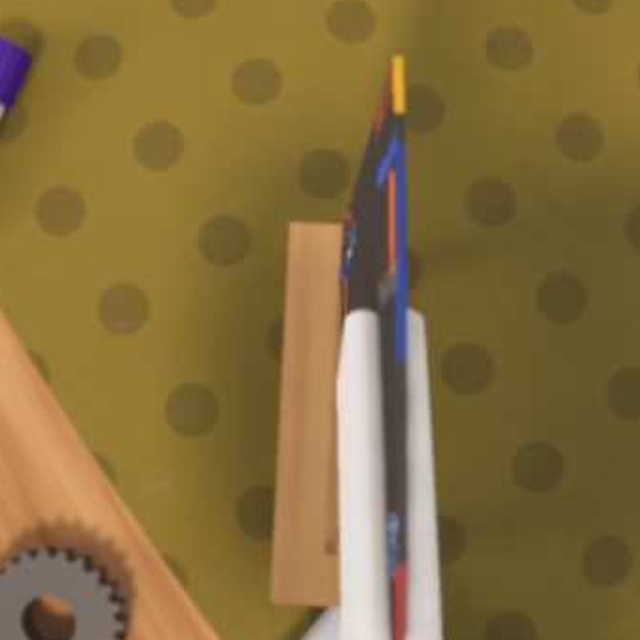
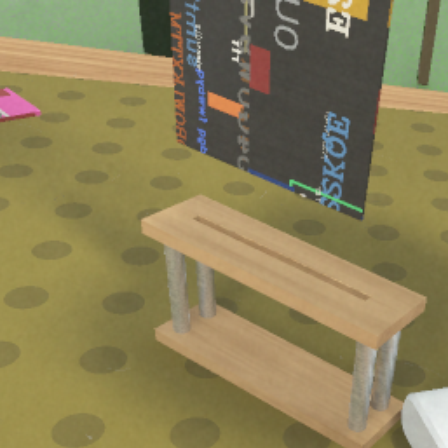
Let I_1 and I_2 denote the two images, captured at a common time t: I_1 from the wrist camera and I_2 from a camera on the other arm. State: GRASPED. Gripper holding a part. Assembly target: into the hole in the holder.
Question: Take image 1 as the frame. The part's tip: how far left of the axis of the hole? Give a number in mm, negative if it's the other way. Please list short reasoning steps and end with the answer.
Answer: Tip at (343, 383), hole at (338, 409)
Gap along the axis ≈ 18.4 mm
Pushed straight in, it lands at (339, 389)
Its miss has a component of 0.6 px right
Scale that way ≈ 5.26 px/mm
Offset = 0.6 / 5.26 = 0.1 mm
Answer: -0.1
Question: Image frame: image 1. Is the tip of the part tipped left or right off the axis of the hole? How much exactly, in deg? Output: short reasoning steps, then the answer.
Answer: Tip at (343, 383)
50 mm back along its center line: (367, 367)
If it were straight, that would be at (360, 357)
The difference has a component of 7.0 px right
At about 8.12 px/mm, that's 7.0 / 8.12 = 0.9 mm
Its rear end leans asin(0.9 / 50) = 1° that way, so its tip points left
Answer: 1° left
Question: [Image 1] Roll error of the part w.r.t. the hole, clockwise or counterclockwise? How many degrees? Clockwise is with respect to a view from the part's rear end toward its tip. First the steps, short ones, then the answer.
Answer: Across its tip, its midline runs from (342, 530) to (343, 238)
Matched to the hole, that would run from (336, 530) to (349, 238)
So it's rolled about 2° counterclockwise
Answer: 2° counterclockwise
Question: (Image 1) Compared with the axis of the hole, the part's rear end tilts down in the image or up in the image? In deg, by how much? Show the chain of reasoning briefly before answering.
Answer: Tip at (343, 383)
50 mm back along its center line: (367, 367)
If it were straight, that would be at (360, 357)
The difference has a component of 10.5 px down in the image
At about 8.04 px/mm, that's 10.5 / 8.04 = 1.3 mm
Its rear end leans asin(1.3 / 50) = 1° that way, so its tip points up in the image
Answer: 1° down
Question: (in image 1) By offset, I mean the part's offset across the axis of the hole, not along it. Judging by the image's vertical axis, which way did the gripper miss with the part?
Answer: Up
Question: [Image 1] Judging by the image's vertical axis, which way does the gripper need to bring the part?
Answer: Down
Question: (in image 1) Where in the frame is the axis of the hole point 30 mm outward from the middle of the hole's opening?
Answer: (345, 402)
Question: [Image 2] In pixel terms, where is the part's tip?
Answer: (265, 179)
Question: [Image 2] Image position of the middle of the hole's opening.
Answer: (277, 255)
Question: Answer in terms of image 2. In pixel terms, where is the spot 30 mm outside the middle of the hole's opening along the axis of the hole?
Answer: (279, 134)
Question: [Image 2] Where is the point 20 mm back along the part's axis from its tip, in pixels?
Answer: (268, 90)
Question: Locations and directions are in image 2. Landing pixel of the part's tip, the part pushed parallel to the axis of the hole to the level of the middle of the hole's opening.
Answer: (265, 249)
